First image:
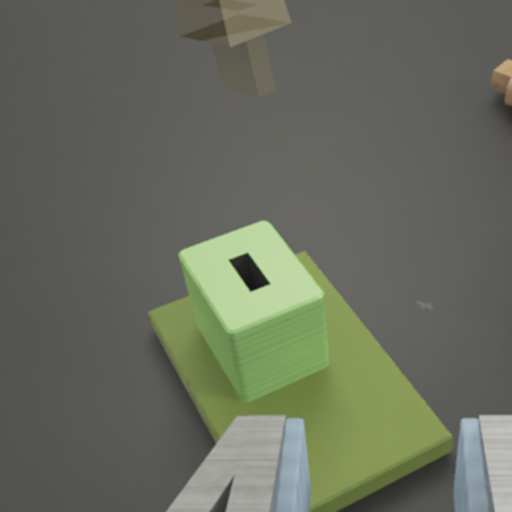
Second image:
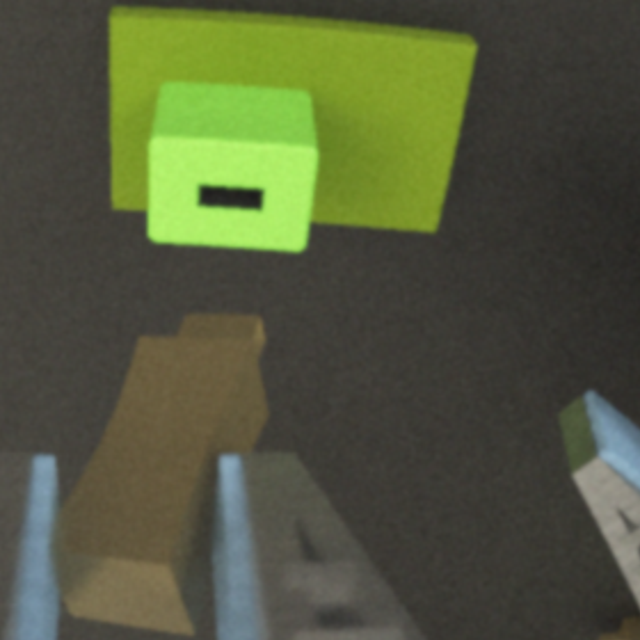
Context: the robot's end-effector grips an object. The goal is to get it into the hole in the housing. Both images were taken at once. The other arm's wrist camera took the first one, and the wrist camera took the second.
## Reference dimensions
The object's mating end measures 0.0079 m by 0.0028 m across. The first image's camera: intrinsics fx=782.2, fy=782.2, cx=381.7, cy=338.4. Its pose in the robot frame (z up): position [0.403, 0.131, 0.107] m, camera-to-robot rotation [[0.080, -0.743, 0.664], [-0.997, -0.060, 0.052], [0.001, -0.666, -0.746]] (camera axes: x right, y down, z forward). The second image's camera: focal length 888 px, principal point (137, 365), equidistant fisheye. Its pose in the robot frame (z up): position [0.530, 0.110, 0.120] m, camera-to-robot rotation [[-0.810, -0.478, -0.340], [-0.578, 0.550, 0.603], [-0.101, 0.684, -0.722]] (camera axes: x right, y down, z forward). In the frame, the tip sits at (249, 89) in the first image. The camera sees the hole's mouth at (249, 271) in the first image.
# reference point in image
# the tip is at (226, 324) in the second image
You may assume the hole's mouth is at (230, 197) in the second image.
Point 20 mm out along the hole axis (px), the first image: (231, 167)
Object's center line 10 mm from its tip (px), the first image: (230, 10)
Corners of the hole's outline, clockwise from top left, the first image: (227, 259), (248, 252), (271, 284), (250, 292)
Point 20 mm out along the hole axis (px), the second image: (227, 293)
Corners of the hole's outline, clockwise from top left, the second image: (198, 183), (265, 188), (262, 211), (196, 206)
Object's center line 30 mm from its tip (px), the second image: (126, 568)
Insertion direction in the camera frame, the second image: [0.10, -0.68, 0.72]
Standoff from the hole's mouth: 31 mm
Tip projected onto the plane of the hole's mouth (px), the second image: (231, 169)
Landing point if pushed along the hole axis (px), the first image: (273, 261)

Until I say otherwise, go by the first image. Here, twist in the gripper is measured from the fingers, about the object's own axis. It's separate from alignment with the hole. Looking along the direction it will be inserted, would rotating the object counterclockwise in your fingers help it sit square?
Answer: No

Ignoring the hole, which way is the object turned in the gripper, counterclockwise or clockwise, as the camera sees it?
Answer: It's turned counterclockwise in the gripper.

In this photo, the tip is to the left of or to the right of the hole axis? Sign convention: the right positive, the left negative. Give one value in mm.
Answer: 4

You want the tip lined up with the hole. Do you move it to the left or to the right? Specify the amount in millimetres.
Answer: Left, 4 mm

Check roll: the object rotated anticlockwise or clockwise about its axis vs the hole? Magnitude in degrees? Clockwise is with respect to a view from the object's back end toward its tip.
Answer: Anticlockwise, 15°

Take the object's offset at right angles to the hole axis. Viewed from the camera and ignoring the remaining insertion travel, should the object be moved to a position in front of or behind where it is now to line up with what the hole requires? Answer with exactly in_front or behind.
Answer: in_front

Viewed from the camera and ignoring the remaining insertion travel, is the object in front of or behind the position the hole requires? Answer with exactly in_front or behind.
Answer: behind

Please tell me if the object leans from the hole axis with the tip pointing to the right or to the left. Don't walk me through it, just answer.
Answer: Right

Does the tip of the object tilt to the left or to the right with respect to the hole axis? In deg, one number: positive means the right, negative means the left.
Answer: 5

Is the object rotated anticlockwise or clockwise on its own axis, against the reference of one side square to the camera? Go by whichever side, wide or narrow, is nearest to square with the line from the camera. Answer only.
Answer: Anticlockwise

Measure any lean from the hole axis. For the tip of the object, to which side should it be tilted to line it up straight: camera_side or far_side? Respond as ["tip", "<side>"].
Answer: ["tip", "far_side"]

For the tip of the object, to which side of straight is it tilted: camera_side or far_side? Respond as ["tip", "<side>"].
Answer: ["tip", "camera_side"]

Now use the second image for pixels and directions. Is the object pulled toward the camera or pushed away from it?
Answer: pulled

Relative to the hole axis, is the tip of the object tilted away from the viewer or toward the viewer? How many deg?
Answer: Toward, 1°

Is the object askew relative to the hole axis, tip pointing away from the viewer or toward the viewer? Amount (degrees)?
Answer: Toward, 1°
